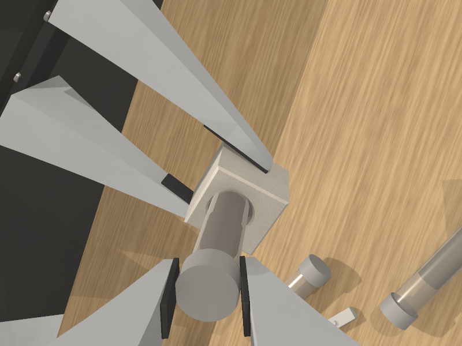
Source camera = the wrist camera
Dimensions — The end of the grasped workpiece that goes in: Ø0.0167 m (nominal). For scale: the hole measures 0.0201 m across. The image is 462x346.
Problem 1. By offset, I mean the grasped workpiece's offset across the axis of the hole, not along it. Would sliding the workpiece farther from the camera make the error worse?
No
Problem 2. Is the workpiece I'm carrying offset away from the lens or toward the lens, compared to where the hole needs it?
It's offset toward the lens.
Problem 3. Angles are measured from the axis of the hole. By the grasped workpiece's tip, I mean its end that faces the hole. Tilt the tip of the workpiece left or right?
Left
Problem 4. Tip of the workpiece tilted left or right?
Right
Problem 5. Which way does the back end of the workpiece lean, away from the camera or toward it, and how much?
Toward the camera, 8 degrees.
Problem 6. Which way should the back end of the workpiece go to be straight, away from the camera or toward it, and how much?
Away from the camera, 8 degrees.
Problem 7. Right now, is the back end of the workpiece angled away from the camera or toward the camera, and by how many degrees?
Toward the camera, 8 degrees
